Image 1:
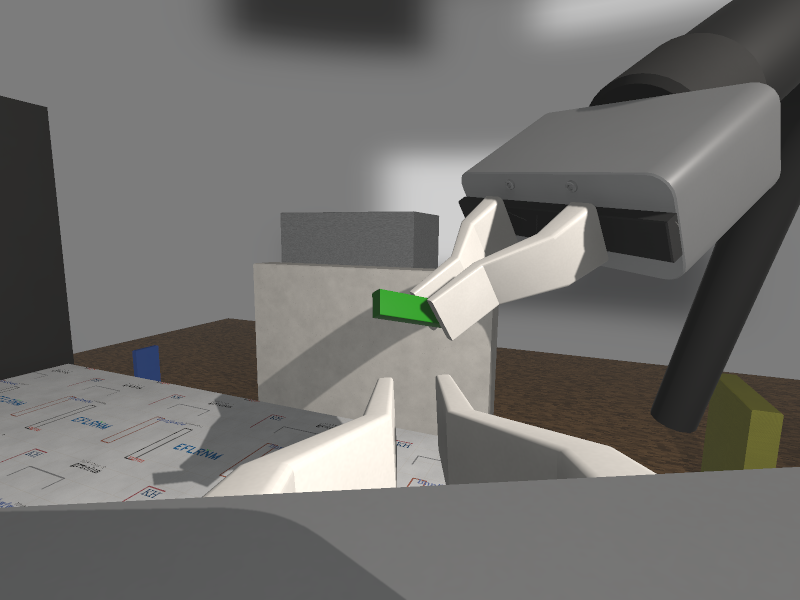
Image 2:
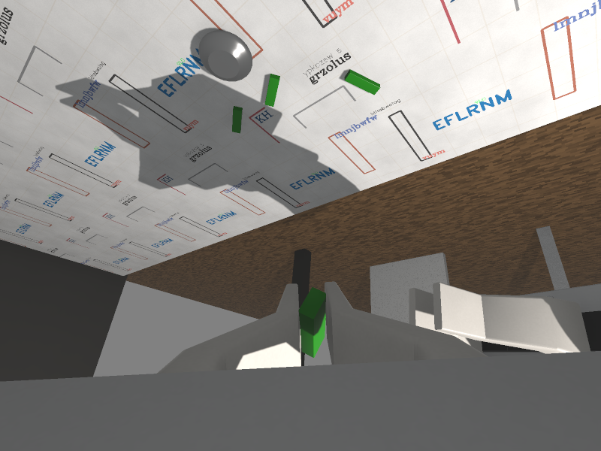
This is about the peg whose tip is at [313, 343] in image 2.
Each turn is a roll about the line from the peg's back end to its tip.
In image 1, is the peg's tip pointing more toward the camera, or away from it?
Toward
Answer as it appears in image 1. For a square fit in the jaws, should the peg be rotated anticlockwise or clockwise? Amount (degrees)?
Clockwise, 31 degrees
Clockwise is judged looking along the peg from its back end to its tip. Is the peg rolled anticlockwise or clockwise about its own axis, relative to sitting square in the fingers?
Clockwise
